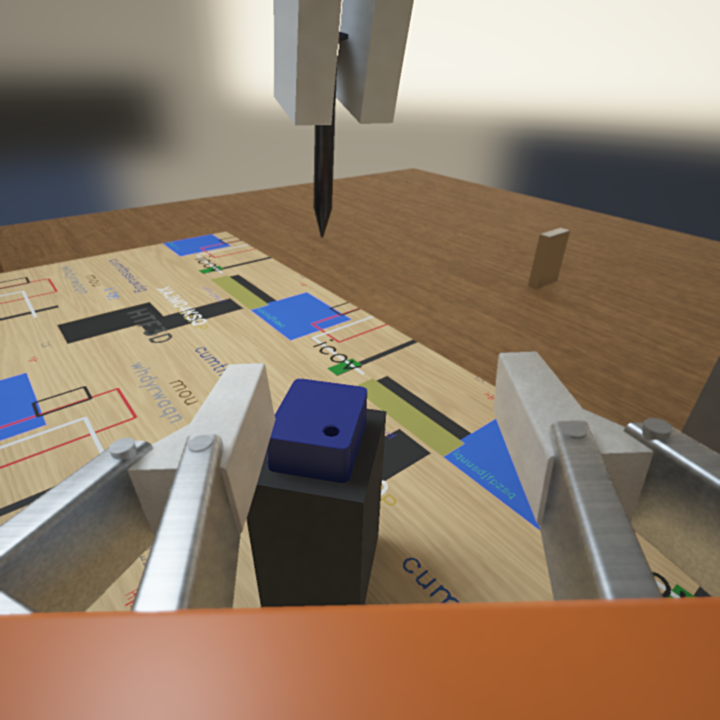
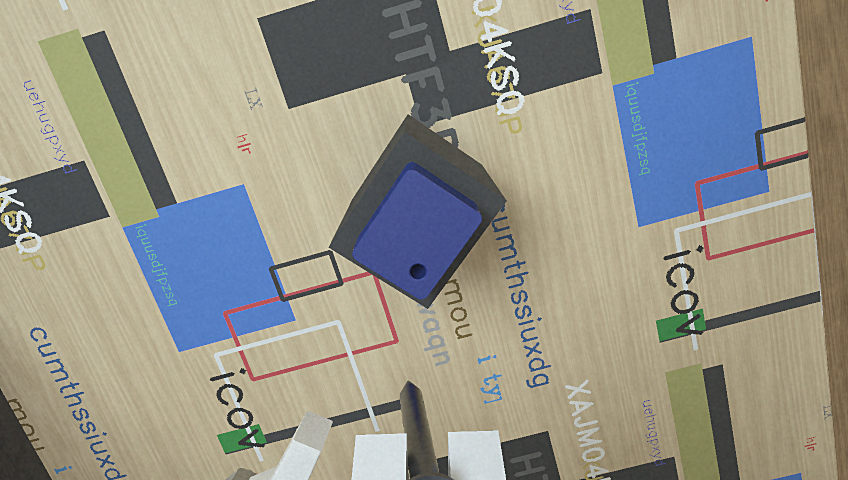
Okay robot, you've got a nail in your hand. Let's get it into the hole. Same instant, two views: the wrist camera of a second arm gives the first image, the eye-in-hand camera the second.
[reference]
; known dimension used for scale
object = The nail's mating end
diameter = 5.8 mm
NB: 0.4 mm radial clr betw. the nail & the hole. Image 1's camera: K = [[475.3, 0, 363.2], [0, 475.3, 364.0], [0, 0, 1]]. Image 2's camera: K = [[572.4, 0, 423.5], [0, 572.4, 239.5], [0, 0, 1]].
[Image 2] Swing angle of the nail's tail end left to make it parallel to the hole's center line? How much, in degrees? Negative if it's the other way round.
5
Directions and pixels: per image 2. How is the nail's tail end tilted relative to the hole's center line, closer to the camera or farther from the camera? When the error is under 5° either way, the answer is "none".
closer
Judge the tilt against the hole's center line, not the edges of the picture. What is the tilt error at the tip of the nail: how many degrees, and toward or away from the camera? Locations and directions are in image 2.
6° away from the camera
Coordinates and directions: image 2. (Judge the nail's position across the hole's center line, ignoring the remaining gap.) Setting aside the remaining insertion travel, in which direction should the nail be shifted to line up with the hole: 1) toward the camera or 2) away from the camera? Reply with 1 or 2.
1
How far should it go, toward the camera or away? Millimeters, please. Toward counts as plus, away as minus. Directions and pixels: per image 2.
+1.7 mm
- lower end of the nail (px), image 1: [322, 237]
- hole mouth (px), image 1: [331, 430]
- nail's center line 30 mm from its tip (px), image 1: [324, 129]
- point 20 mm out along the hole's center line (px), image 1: [331, 390]
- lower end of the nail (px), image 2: [408, 381]
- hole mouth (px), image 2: [417, 272]
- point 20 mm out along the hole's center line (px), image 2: [418, 290]
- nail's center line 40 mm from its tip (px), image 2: [423, 467]
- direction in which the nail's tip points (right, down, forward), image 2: [-0.10, -0.18, 0.98]
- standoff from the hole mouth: 80.9 mm
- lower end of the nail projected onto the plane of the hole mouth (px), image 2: [411, 276]
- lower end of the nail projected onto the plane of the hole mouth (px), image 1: [326, 434]
